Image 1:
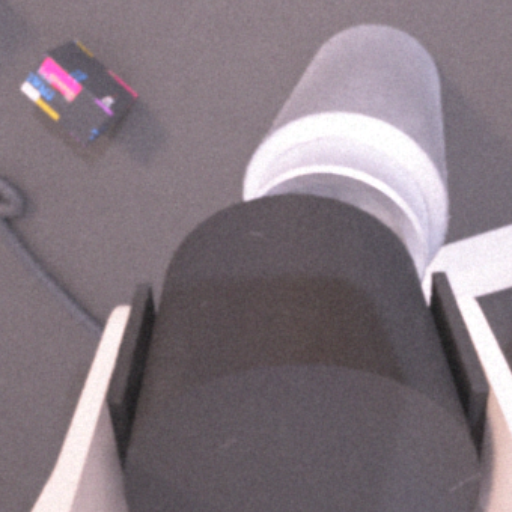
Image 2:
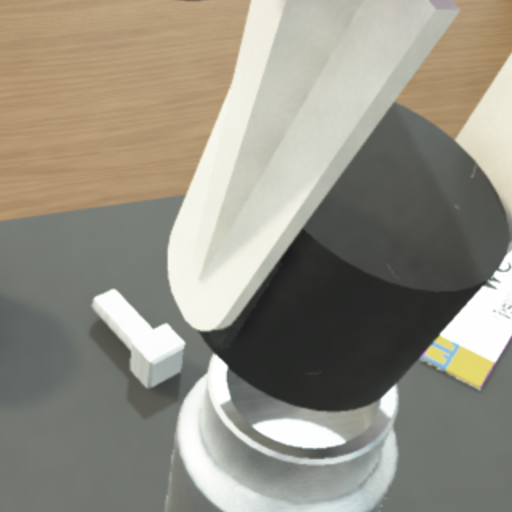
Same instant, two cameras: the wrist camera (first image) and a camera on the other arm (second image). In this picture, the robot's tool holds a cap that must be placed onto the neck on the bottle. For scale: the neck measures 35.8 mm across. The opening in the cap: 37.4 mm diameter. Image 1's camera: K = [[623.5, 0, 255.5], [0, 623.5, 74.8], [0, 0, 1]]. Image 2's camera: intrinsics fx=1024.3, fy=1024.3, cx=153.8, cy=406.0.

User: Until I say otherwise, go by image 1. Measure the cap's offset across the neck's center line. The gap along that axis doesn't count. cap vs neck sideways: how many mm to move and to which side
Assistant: 4.4 mm, right
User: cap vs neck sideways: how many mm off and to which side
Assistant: 4.4 mm, left
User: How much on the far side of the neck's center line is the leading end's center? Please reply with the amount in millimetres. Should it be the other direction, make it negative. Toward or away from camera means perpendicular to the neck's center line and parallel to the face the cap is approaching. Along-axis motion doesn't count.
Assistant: -1.6
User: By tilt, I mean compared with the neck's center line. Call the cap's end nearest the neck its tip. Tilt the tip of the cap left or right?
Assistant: Right
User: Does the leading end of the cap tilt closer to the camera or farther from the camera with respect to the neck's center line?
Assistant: closer
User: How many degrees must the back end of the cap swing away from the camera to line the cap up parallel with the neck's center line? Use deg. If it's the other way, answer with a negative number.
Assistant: -4
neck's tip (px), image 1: (330, 254)
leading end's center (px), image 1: (291, 299)
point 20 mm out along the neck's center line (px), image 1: (312, 322)
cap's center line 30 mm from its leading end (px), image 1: (300, 484)
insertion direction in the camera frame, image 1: [0.25, -0.28, 0.93]
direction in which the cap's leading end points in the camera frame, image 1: [0.01, -0.40, 0.91]
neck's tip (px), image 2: (303, 382)
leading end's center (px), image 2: (296, 311)
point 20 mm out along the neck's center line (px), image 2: (325, 310)
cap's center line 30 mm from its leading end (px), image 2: (382, 187)
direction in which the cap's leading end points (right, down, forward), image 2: [-0.32, 0.55, 0.77]
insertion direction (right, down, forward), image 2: [-0.07, 0.60, 0.80]
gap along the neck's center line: 18.4 mm
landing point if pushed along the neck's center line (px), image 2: (279, 377)
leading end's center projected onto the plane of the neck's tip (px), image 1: (310, 239)
